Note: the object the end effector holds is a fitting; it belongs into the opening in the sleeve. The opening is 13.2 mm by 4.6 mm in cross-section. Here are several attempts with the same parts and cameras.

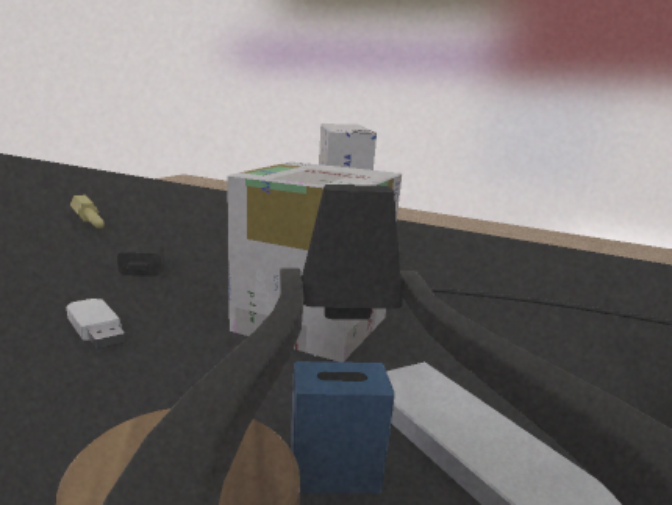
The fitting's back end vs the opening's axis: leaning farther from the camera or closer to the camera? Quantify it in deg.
0°
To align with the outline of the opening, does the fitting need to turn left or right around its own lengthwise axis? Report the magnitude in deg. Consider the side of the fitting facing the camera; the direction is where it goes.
0°
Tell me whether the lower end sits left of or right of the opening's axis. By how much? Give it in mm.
0.0 mm
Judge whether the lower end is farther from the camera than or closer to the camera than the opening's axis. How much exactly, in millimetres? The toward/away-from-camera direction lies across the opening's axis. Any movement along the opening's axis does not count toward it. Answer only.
0.0 mm
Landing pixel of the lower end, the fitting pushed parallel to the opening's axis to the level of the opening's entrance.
(342, 376)

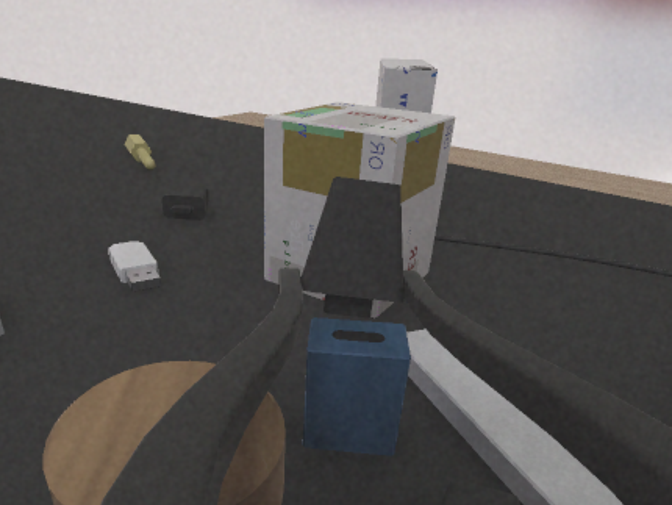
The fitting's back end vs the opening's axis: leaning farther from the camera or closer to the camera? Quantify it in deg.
Farther, 20°
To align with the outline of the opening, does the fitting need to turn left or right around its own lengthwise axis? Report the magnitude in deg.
Left, 7°
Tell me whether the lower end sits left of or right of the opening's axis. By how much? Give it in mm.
Left, 3.3 mm
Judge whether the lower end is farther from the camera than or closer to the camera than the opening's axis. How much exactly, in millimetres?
Closer, 1.6 mm
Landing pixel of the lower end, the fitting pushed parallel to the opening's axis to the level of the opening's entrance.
(344, 338)

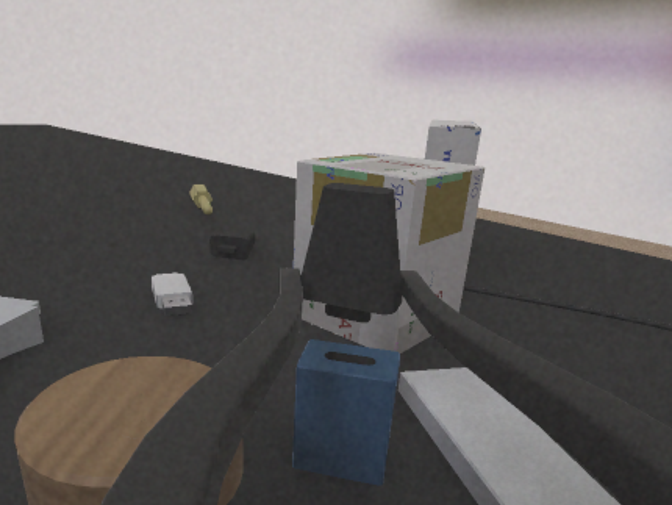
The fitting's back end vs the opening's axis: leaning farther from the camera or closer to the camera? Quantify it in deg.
0°
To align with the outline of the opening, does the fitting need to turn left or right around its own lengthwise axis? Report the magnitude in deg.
Right, 10°
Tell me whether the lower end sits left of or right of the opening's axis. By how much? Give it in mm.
Left, 1.6 mm
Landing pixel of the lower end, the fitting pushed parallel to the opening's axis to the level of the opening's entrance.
(343, 358)

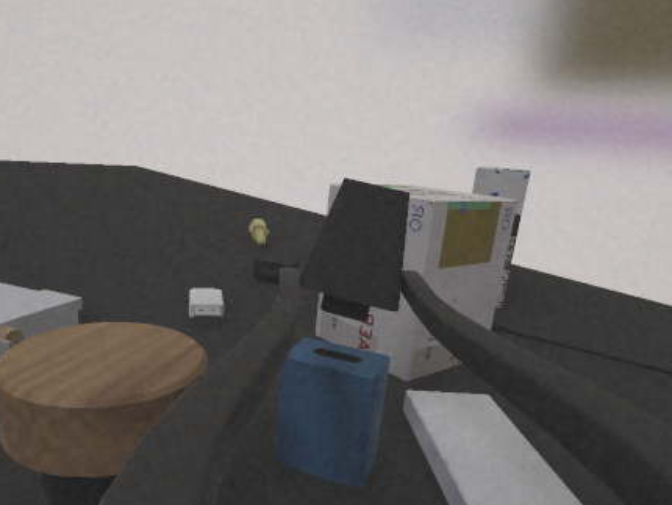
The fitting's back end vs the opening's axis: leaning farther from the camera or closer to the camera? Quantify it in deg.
Farther, 4°
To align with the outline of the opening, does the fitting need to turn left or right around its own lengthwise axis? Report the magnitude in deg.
Left, 10°
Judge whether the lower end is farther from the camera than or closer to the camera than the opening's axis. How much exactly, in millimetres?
Closer, 4.4 mm
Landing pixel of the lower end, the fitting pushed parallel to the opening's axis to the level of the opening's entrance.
(337, 362)

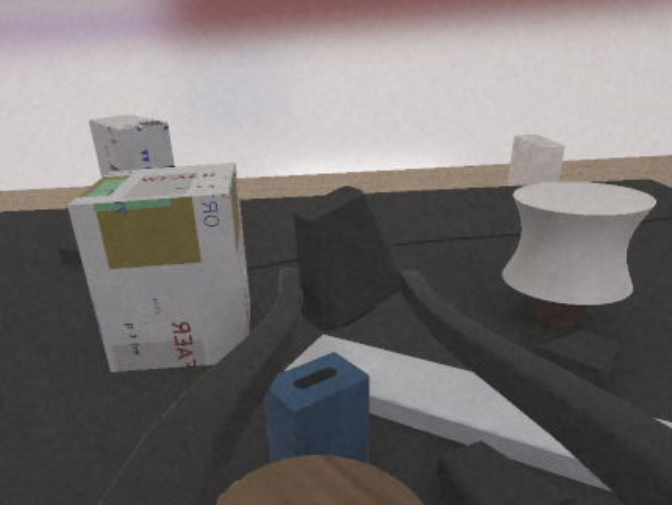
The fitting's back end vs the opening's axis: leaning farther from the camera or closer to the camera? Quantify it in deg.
Closer, 9°
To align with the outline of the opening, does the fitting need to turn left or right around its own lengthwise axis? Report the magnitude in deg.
Right, 4°
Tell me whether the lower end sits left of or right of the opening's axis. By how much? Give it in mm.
Right, 10.7 mm
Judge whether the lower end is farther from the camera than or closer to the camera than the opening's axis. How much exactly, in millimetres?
Farther, 1.6 mm
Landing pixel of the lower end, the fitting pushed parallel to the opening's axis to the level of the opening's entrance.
(356, 374)

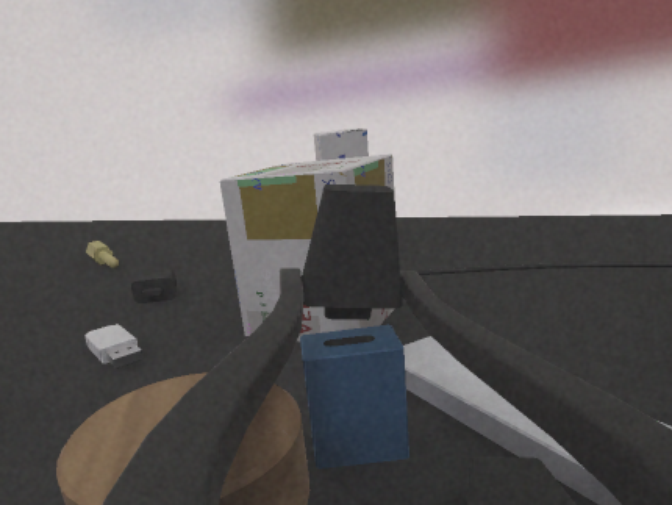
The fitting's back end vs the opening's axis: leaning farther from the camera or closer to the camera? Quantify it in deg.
Closer, 3°
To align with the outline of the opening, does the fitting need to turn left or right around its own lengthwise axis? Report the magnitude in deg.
0°
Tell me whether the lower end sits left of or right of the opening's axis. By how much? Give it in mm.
Right, 0.1 mm
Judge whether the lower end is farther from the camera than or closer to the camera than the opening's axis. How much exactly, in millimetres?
Closer, 1.8 mm
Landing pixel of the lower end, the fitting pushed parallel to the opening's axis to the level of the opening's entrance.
(349, 343)

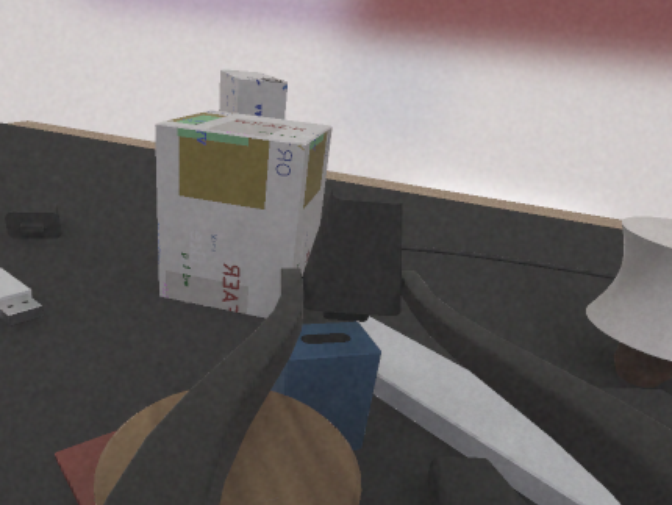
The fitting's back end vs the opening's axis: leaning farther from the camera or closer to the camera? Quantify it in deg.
Closer, 4°
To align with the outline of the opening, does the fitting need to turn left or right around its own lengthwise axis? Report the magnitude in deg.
Right, 15°
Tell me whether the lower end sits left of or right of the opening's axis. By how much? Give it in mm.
Right, 3.9 mm
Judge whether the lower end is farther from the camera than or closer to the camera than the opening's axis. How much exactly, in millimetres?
Farther, 1.1 mm
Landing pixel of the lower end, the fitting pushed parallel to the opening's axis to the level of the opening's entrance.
(341, 338)

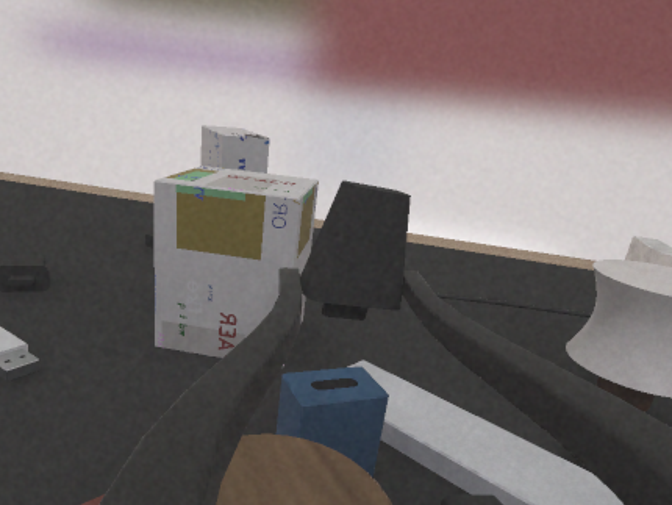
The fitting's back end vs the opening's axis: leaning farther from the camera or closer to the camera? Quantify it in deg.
Farther, 3°
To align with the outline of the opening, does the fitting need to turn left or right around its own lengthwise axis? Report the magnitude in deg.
Right, 5°
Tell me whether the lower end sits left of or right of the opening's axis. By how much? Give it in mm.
Left, 0.3 mm
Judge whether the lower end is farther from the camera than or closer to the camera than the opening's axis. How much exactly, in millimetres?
Closer, 1.7 mm
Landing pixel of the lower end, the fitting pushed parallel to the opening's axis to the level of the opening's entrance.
(332, 386)
